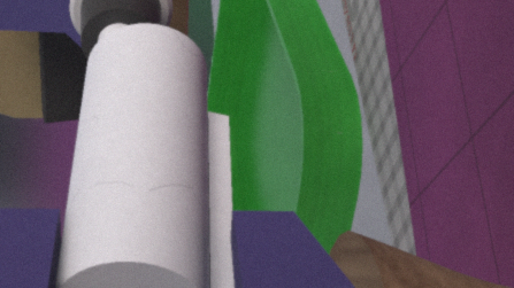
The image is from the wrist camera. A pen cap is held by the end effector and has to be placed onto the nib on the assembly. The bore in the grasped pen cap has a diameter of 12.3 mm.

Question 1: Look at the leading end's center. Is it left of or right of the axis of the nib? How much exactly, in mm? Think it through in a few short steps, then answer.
Leading end at (147, 69), nib at (118, 64)
Gap along the axis ≈ 1.6 mm
Pushed straight on, it lands at (147, 62)
Its miss has a component of 29.1 px right
Scale that way ≈ 7.96 px/mm
Offset = 29.1 / 7.96 = 3.7 mm
=> 3.7 mm right
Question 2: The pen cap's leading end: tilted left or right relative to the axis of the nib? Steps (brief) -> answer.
Leading end at (147, 69)
30 mm back along its center line: (134, 264)
If it were straight, that would be at (145, 237)
The difference has a component of 10.2 px left
At about 10.2 px/mm, that's 10.2 / 10.2 = 1.0 mm
Its back end leans asin(1.0 / 30) = 2° that way, so its leading end points right
=> right
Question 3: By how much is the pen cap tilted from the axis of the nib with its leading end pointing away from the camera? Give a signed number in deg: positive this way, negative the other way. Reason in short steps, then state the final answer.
If it were straight, the pen cap would be seen about 33° from end-on
It's seen about 40° from end-on
Its back end leans 40 - 33 = 7° farther from the camera, so its leading end points closer to the camera
=> -7
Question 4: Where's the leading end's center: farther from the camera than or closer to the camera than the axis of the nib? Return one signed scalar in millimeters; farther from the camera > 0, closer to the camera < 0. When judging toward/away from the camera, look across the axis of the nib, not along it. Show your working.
Leading end at (147, 69), nib at (118, 64)
Gap along the axis ≈ 1.6 mm
Pushed straight on, it lands at (147, 62)
Its miss has a component of 2.5 px closer to the camera
Scale that way ≈ 6.75 px/mm
Offset = 2.5 / 6.75 = 0.4 mm
=> -0.4
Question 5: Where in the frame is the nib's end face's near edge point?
(118, 52)
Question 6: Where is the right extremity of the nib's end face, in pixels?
(131, 64)
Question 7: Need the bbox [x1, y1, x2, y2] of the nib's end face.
[104, 53, 131, 75]
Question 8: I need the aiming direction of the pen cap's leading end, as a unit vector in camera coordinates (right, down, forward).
[0.05, -0.55, 0.83]
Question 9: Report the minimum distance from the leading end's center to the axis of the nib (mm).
3.7
